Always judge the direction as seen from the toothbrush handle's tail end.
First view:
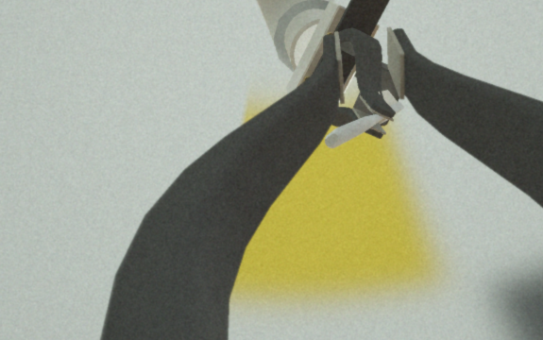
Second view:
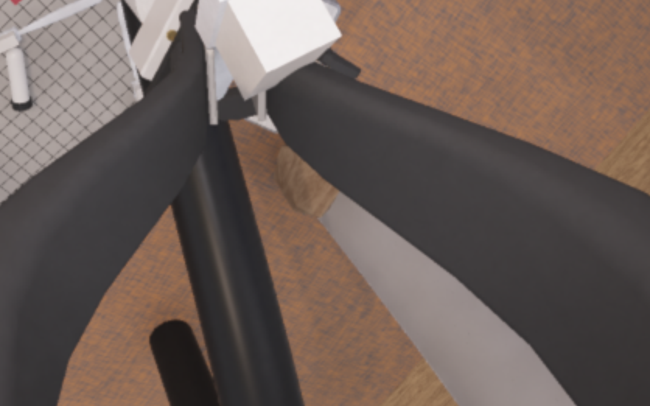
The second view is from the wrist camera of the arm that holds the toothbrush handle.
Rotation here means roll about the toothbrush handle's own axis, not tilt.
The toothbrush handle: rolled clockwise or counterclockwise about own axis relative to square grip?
counterclockwise
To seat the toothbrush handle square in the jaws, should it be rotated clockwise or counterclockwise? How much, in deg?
22.2° clockwise
